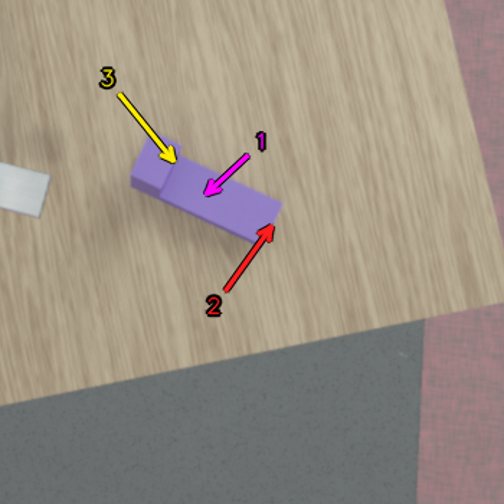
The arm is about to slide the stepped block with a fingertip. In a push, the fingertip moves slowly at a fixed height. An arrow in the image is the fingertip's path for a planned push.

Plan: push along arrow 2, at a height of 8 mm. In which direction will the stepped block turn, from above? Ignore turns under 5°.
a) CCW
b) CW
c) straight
a
